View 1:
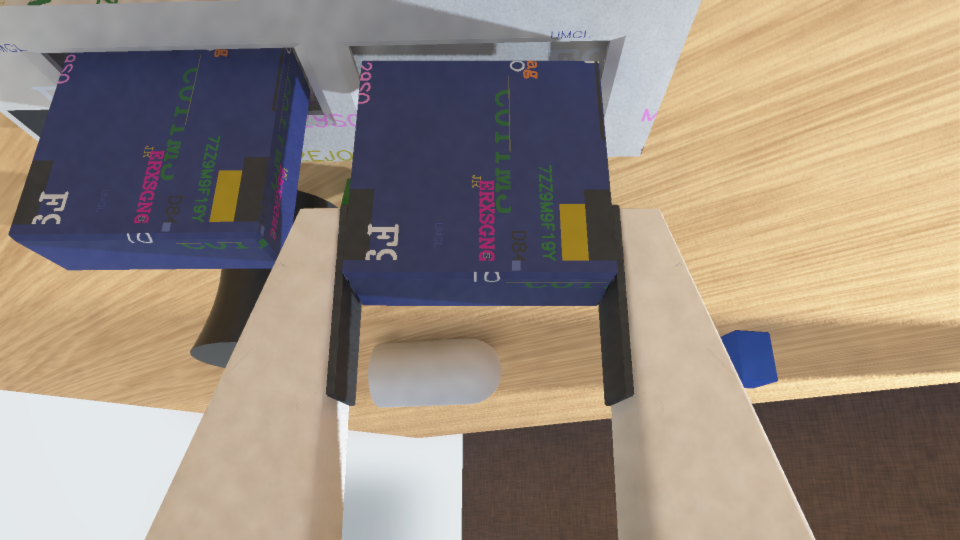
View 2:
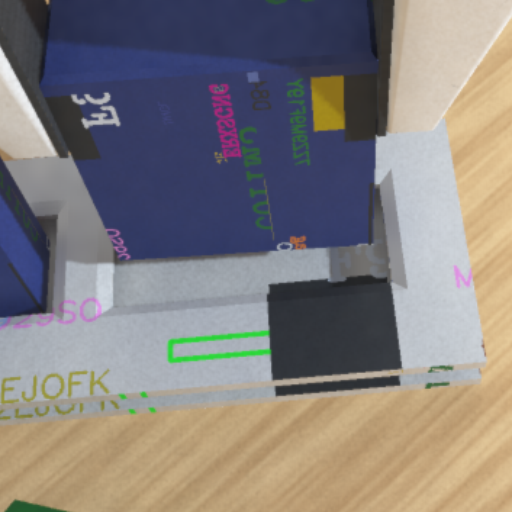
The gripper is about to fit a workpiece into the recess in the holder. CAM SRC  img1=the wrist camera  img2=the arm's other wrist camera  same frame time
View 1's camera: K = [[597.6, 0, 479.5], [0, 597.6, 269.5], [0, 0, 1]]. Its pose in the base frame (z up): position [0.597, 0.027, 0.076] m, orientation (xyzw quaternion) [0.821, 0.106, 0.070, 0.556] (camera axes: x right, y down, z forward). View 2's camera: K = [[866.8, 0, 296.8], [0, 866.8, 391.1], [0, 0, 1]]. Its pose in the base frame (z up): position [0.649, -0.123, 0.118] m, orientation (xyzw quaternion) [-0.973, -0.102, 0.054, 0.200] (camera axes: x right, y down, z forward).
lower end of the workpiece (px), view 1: (480, 84)
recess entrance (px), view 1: (480, 84)
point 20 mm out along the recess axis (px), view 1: (479, 186)
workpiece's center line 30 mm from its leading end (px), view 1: (480, 248)
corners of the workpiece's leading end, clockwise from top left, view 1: (367, 60), (593, 60), (581, 106), (379, 106)
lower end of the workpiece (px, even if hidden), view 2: (246, 218)
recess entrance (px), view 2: (247, 240)
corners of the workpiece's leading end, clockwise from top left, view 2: (130, 194), (362, 179), (367, 243), (126, 258)
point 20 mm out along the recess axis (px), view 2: (229, 155)
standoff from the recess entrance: 0.21 cm
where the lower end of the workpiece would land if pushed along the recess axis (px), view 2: (247, 226)
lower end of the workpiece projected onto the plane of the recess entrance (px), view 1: (480, 74)

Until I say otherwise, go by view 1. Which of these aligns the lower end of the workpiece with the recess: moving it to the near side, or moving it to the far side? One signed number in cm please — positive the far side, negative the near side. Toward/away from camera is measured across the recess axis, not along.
0.26

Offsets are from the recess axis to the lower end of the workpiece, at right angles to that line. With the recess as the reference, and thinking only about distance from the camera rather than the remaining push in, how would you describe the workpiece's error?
Closer to the camera than the target

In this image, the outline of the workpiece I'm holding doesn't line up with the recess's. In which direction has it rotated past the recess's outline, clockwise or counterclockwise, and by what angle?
Clockwise, 2°.

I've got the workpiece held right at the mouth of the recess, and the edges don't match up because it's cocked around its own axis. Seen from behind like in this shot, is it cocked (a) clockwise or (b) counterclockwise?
a
